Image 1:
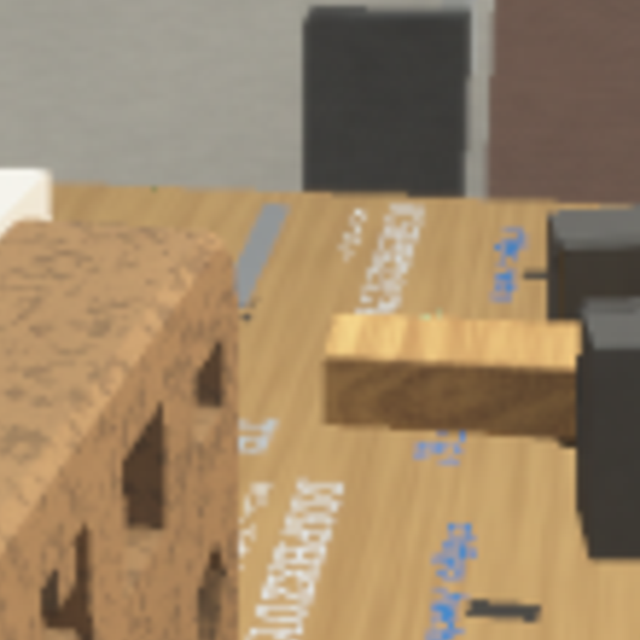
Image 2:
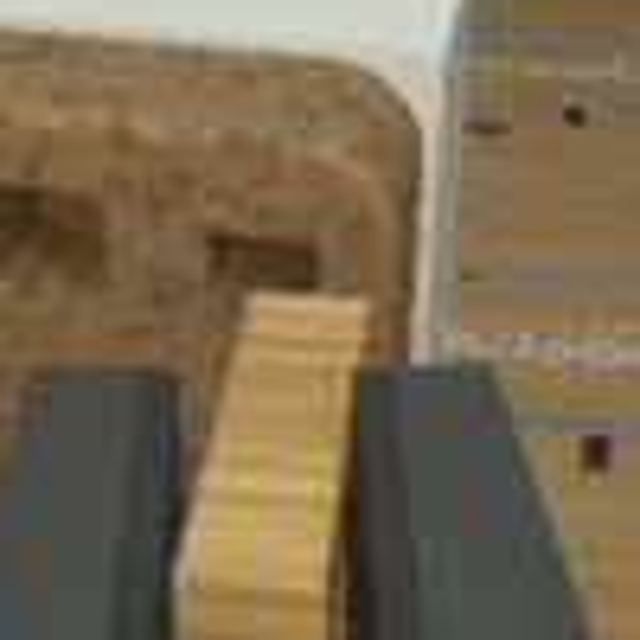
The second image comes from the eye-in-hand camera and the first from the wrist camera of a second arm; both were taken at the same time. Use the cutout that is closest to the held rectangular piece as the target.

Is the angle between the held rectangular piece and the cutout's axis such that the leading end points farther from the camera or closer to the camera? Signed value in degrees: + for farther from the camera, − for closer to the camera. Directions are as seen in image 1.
-4
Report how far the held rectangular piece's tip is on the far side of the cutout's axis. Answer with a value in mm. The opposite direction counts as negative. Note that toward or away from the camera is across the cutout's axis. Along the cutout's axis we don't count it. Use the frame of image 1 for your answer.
5.2
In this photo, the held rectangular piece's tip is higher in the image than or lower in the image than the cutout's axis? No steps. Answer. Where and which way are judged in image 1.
higher
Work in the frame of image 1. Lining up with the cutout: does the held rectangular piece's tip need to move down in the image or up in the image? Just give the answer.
down
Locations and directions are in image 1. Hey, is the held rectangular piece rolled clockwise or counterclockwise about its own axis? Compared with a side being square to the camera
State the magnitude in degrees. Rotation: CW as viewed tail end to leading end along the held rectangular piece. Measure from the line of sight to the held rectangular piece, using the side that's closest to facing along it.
counterclockwise, 24°
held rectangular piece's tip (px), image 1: (330, 368)
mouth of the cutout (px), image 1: (208, 393)
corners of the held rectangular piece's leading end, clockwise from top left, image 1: (337, 309), (336, 381), (323, 428), (324, 354)
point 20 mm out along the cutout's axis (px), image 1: (441, 415)
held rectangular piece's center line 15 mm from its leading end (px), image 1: (506, 377)
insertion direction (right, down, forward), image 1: [-0.94, -0.09, 0.34]
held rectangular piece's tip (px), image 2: (308, 330)
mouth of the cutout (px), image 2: (262, 271)
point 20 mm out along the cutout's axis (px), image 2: (204, 402)
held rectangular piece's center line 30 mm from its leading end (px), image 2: (256, 579)
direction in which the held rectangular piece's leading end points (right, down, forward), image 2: [0.14, -0.43, 0.89]
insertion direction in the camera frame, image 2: [0.23, -0.42, 0.88]
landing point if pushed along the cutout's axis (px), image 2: (329, 272)
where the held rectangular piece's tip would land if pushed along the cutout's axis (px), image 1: (225, 359)
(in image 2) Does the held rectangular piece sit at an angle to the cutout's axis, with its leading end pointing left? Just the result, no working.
yes
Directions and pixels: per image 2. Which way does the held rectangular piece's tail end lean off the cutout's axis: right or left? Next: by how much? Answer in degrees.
right, 5°
